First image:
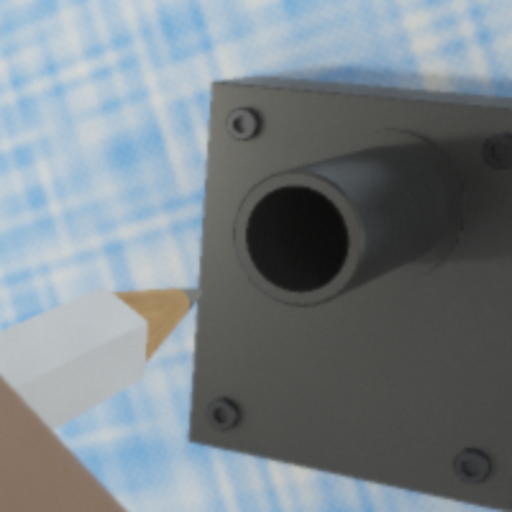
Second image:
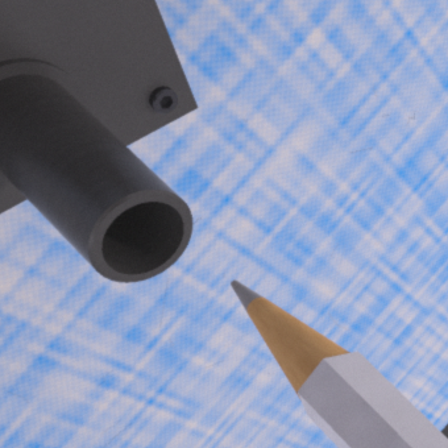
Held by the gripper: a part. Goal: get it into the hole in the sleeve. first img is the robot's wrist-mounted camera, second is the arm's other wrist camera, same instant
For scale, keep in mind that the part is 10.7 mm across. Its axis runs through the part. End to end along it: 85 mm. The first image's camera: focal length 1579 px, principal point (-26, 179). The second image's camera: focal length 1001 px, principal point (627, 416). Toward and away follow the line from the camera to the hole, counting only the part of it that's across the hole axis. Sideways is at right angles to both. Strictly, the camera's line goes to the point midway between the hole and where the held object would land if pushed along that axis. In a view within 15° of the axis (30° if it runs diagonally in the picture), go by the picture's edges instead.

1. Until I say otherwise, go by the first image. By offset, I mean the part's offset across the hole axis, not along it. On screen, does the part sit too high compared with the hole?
No
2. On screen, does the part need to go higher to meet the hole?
Yes
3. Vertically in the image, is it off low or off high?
Low
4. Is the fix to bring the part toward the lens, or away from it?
Toward the lens, 4.8 mm.
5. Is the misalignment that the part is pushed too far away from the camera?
Yes
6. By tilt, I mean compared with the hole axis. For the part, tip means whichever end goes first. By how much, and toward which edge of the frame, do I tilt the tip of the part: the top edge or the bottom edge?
2° toward the bottom edge
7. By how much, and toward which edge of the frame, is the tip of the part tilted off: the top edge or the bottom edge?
2° toward the top edge
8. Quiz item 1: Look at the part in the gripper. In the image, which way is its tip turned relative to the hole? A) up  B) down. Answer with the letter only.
A
